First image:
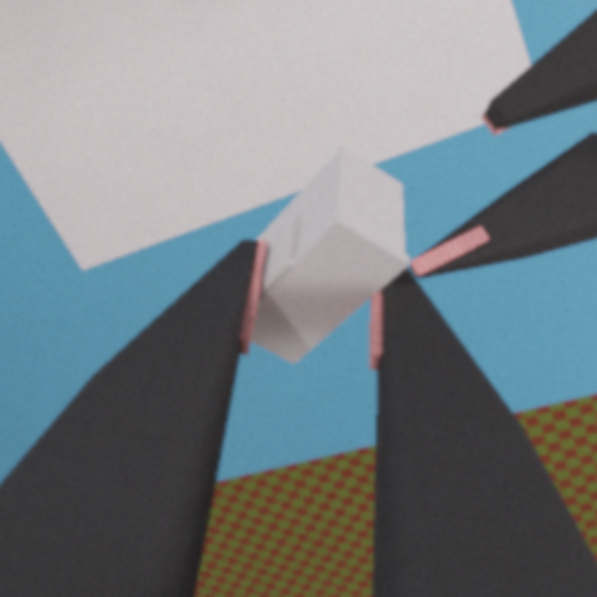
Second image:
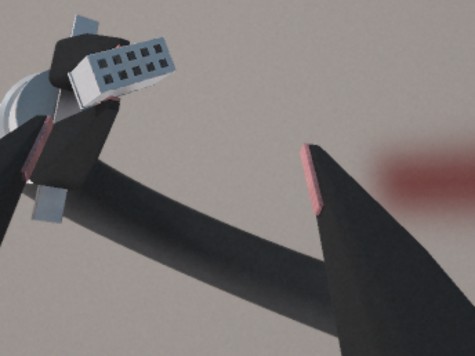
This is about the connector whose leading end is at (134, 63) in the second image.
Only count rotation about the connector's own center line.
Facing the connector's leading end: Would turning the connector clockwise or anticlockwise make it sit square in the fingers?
clockwise

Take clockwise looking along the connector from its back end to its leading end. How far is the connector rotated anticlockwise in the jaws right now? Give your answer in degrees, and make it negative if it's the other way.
-31

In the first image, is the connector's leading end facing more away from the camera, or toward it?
away

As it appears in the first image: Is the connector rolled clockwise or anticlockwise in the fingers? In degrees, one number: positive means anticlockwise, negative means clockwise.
-31
